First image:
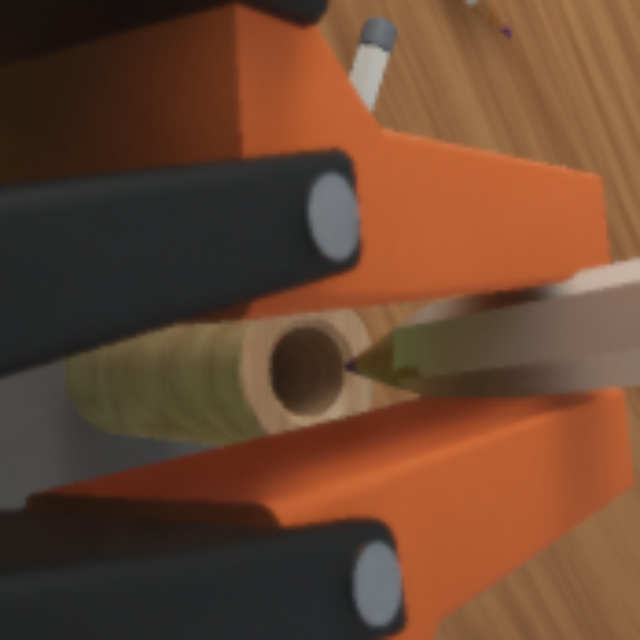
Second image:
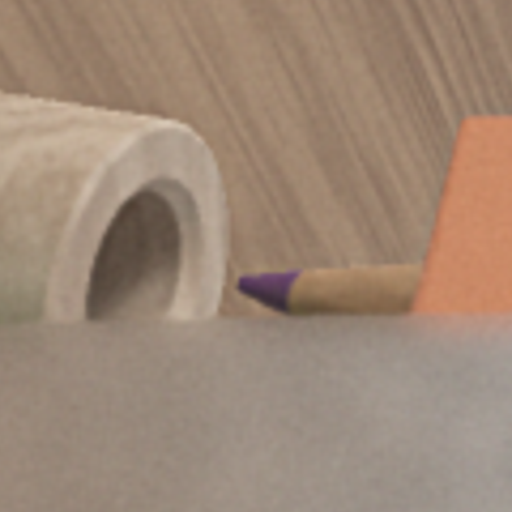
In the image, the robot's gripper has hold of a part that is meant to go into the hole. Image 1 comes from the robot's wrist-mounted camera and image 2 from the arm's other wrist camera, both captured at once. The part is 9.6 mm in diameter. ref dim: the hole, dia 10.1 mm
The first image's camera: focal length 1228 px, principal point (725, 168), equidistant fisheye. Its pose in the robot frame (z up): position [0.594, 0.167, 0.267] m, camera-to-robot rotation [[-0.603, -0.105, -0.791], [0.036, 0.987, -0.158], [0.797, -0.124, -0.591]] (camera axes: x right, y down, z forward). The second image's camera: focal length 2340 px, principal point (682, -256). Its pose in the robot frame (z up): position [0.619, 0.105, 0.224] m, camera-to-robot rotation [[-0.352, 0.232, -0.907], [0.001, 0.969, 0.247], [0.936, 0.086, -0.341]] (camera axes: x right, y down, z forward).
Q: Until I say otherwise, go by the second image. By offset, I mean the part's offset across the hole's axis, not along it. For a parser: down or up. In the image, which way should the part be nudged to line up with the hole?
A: down
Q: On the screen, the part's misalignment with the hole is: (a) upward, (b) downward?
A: (a) upward
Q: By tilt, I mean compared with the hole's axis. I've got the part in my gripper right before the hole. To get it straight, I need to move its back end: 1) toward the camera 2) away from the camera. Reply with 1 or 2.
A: 2
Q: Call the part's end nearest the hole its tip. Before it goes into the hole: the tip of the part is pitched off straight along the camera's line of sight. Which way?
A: Away from the lens
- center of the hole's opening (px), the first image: (312, 371)
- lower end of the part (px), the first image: (348, 366)
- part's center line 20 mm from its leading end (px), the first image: (447, 352)
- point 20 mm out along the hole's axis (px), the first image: (425, 371)
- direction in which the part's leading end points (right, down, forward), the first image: [-0.71, 0.20, 0.68]
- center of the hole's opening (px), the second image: (146, 283)
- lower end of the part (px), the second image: (242, 284)
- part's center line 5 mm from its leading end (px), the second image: (315, 299)
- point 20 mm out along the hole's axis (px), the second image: (468, 344)
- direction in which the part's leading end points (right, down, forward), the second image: [-0.88, -0.06, 0.47]
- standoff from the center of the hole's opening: 5.7 mm
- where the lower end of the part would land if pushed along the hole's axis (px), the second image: (155, 267)
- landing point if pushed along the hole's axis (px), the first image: (319, 367)
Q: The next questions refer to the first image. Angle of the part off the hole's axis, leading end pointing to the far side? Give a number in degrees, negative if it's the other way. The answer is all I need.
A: 7.6
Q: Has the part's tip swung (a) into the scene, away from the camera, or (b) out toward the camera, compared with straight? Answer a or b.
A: a
